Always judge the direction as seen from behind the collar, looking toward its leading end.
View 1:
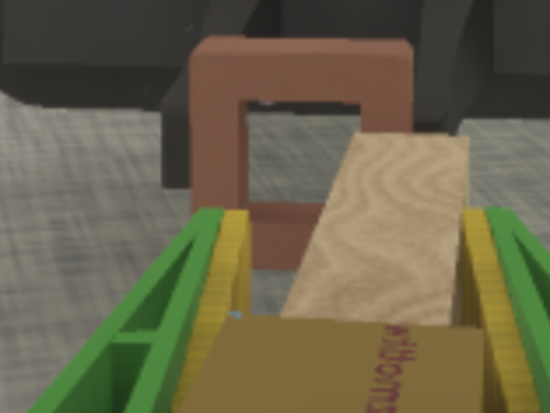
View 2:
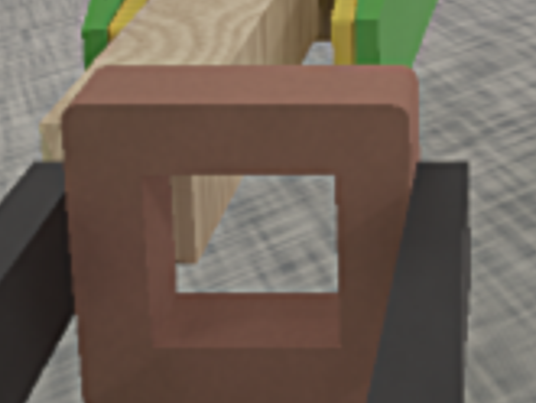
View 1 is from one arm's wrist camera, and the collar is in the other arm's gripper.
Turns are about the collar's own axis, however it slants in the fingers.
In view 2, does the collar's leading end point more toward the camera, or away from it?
away
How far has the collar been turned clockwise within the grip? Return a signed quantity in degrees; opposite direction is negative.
0
